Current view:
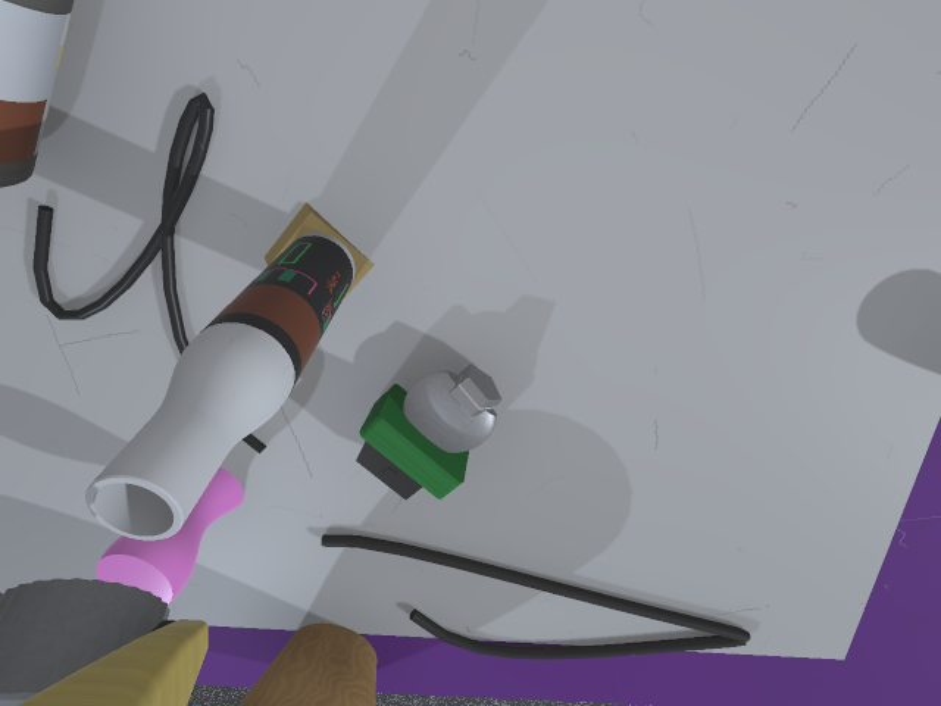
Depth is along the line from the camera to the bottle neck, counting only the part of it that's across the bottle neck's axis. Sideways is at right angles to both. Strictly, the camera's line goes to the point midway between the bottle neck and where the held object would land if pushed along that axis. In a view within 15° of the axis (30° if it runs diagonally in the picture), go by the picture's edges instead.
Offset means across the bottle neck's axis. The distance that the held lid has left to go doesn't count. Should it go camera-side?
Yes.
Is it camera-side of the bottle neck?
No.
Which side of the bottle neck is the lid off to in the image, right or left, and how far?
Right, 3.2 mm
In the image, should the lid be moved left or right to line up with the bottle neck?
Left
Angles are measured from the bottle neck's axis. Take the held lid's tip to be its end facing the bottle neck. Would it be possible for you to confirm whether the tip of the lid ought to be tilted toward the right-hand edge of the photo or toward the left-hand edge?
It ought to be tilted toward the right-hand edge.
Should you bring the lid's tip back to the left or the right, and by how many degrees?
The right, 14°
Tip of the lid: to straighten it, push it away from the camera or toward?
Away
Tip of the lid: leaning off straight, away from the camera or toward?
Toward
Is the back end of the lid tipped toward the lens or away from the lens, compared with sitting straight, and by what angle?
Away from the lens, 6°
